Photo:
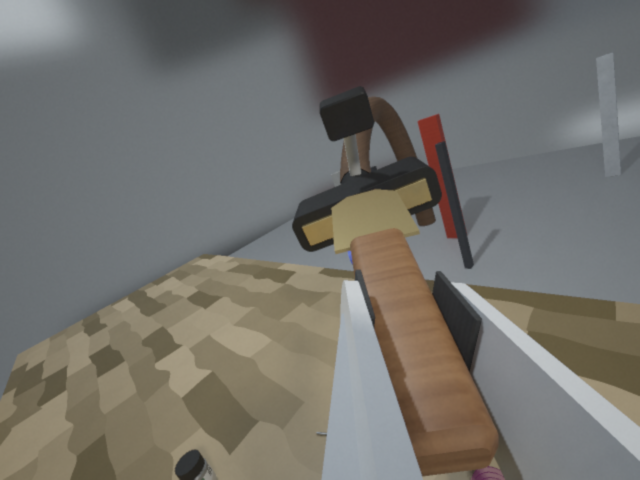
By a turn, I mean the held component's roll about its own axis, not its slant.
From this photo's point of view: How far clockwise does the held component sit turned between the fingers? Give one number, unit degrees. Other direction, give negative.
-18
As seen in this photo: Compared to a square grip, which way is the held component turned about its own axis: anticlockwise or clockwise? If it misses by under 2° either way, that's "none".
Anticlockwise
